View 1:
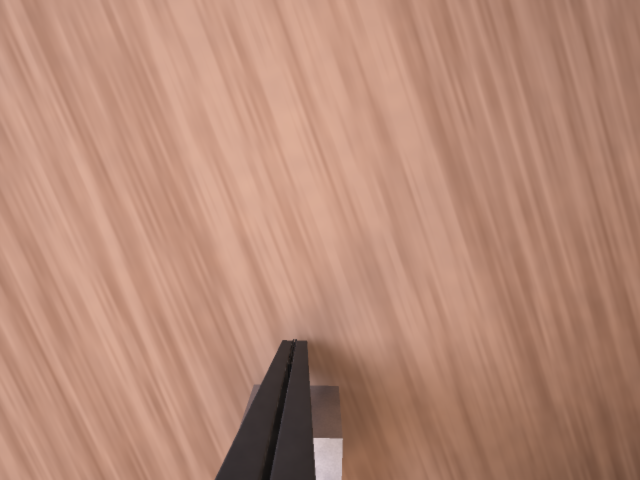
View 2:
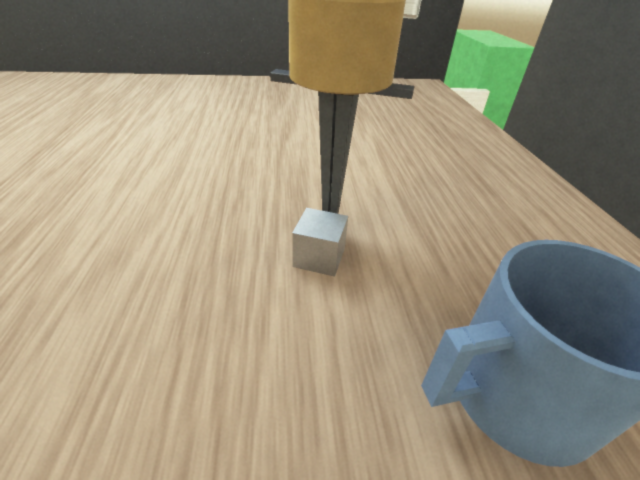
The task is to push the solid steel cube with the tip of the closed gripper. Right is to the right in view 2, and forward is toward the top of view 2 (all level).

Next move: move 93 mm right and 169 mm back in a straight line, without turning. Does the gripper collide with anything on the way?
Yes.
